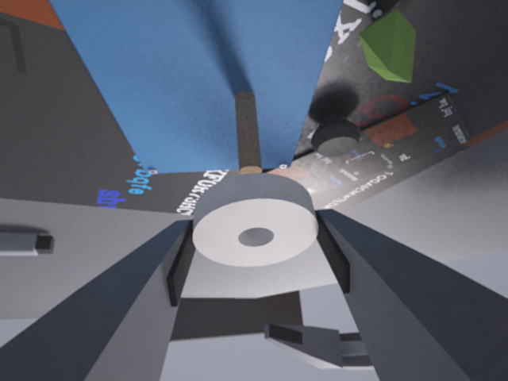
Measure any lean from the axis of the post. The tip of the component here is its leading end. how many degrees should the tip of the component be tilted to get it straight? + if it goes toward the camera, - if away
+16°
